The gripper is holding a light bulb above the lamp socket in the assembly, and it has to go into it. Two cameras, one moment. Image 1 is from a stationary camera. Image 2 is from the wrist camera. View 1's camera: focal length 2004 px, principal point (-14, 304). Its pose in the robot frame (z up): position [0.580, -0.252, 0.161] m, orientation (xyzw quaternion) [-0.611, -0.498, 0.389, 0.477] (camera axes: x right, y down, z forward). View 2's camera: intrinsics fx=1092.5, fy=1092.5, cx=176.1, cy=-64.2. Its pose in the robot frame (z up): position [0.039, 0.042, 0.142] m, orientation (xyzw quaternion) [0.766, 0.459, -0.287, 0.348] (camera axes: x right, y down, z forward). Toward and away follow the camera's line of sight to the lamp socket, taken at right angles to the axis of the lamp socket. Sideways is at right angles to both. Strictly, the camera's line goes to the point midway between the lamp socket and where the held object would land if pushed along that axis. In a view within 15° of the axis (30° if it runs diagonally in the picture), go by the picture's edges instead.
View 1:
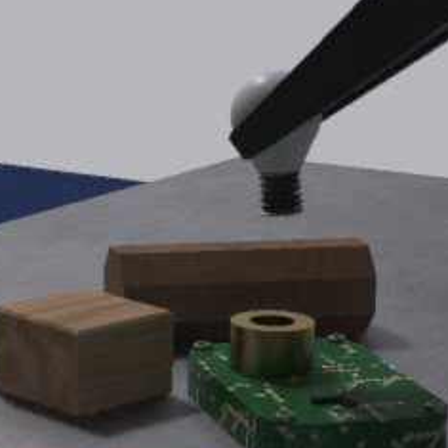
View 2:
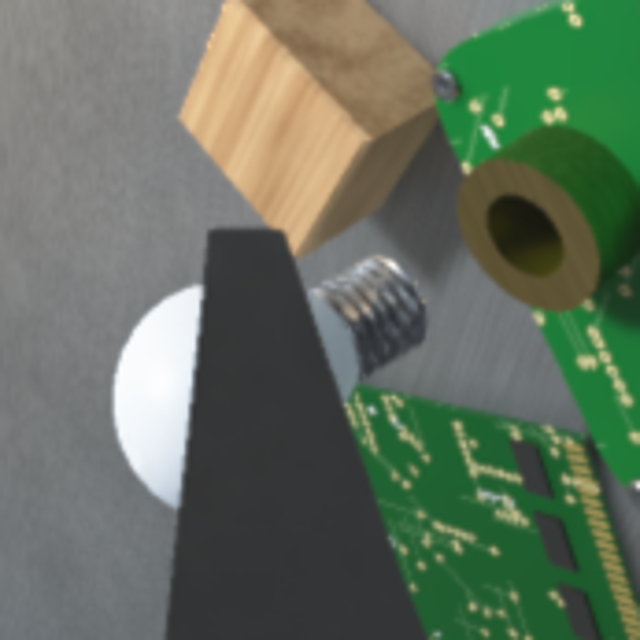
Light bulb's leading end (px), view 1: (282, 213)
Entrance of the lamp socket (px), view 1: (272, 320)
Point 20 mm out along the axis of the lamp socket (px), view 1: (275, 248)
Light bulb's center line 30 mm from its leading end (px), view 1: (275, 102)
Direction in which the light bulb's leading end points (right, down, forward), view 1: [0.09, 0.98, 0.19]
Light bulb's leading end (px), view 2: (395, 299)
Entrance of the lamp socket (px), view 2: (523, 235)
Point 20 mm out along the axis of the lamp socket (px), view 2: (436, 302)
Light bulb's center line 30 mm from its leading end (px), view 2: (199, 412)
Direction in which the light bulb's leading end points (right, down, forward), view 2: [0.82, -0.24, 0.52]
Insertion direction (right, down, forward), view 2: [0.76, -0.27, 0.59]
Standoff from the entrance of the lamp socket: 29 mm
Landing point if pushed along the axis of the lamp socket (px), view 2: (526, 203)
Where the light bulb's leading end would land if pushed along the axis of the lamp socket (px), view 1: (278, 316)
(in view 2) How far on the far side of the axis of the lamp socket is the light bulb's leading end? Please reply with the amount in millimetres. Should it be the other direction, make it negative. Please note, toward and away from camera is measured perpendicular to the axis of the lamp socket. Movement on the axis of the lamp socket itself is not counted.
-4
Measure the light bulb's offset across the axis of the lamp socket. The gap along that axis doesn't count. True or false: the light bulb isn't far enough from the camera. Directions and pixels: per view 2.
True
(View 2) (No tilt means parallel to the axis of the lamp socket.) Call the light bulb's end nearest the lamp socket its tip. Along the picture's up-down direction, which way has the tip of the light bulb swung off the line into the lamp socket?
Downward
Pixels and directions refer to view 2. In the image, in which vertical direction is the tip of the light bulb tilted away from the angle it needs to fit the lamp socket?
Down
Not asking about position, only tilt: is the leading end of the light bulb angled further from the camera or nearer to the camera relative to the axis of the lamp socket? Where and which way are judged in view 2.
Nearer
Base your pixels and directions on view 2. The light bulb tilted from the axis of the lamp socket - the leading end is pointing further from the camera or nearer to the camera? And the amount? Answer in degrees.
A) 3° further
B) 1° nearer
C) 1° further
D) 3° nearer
D
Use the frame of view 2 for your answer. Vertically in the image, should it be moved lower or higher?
Lower
